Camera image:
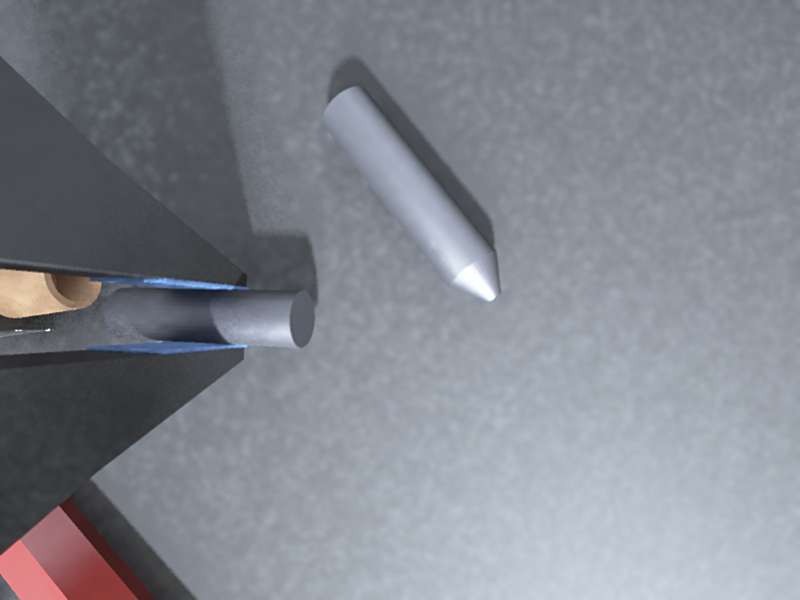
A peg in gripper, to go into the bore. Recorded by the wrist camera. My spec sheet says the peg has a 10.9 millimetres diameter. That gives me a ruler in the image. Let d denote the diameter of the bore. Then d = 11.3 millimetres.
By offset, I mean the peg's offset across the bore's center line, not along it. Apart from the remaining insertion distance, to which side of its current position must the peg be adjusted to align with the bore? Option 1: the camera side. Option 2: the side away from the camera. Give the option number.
2

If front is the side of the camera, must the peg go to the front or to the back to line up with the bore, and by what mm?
To the back, 1.9 mm.

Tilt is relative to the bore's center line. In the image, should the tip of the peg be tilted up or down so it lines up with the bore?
down

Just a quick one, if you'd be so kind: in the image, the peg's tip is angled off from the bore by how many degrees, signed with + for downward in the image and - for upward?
-8°

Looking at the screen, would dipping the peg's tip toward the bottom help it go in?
Yes

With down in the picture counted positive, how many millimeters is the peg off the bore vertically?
8.7 mm

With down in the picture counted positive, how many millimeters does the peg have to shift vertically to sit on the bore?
-8.7 mm
